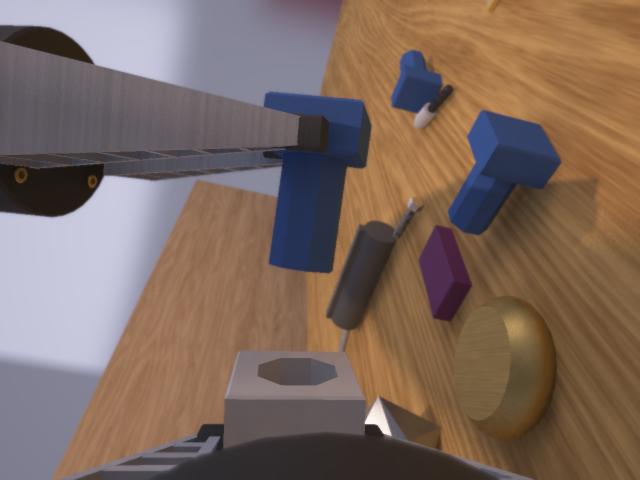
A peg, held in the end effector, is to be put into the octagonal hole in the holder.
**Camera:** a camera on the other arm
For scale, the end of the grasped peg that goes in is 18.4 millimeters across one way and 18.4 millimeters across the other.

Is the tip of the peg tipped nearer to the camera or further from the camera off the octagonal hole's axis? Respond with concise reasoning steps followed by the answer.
If it were straight, the peg would be seen about 82° from end-on
It's seen about 85° from end-on
Its rear end leans 85 - 82 = 3° further from the camera, so its tip points nearer to the camera
=> nearer
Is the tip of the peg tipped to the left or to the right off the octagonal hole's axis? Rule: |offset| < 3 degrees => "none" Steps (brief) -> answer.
Tip at (301,267)
30 mm back along its center line: (314,170)
If it were straight, that would be at (304,169)
The difference has a component of 9.9 px to the right
At about 3.31 px/mm, that's 9.9 / 3.31 = 3.0 mm
Its rear end leans asin(3.0 / 30) = 6° that way, so its tip points to the left
=> left
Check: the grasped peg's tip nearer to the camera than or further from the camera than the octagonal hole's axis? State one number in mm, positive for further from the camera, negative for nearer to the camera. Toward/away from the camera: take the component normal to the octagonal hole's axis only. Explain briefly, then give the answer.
Tip at (301,267), octagonal hole at (297,370)
Gap along the axis ≈ 22.0 mm
Pushed straight in, it lands at (298,338)
Its miss has a component of 31.7 px further from the camera
Scale that way ≈ 1.11 px/mm
Offset = 31.7 / 1.11 = 28.6 mm
=> 28.6
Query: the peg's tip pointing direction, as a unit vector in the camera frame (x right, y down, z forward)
[-0.14, 0.99, 0.02]
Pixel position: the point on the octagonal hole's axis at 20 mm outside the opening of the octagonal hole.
(300,291)
